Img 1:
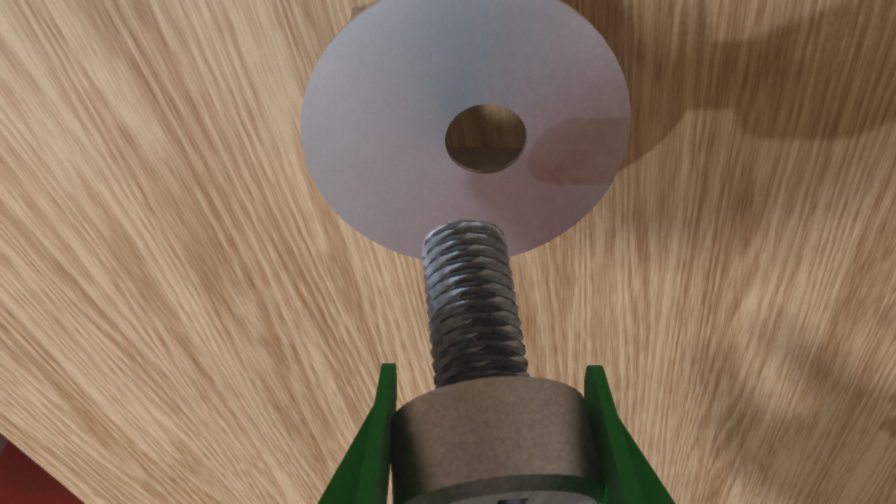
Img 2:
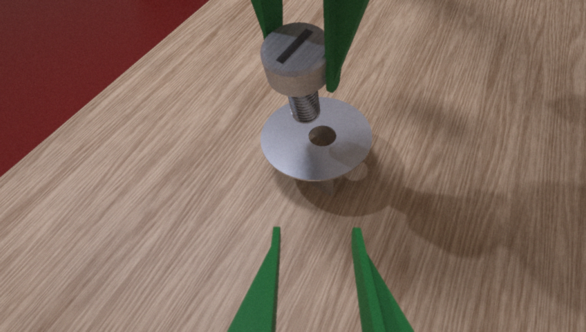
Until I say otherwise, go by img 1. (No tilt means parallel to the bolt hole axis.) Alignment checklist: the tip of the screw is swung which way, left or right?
left

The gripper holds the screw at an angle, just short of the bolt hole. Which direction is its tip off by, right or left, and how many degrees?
Left, 3 degrees

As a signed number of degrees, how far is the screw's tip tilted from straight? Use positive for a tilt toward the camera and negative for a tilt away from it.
+12°

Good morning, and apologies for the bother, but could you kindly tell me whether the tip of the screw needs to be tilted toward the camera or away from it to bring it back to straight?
Away

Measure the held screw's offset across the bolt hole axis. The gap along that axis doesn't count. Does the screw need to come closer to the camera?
Yes.

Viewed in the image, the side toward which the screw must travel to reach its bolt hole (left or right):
Right

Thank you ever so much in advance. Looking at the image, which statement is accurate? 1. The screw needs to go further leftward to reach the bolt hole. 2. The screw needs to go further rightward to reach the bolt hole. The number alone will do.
2
